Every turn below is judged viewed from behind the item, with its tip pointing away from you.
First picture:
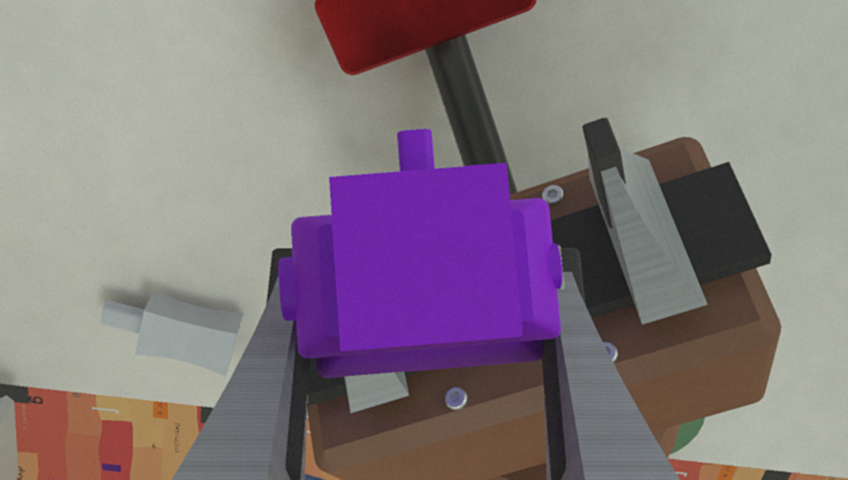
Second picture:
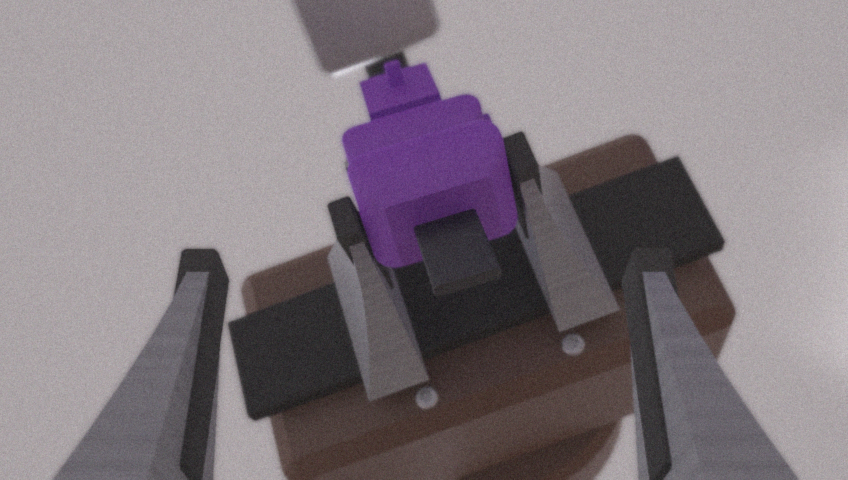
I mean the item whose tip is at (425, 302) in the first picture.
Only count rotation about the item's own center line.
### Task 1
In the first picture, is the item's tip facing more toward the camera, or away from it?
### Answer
Away

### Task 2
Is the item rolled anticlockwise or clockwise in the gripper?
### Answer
Anticlockwise

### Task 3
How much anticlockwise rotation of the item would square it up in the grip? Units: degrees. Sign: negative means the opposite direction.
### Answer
-4.6
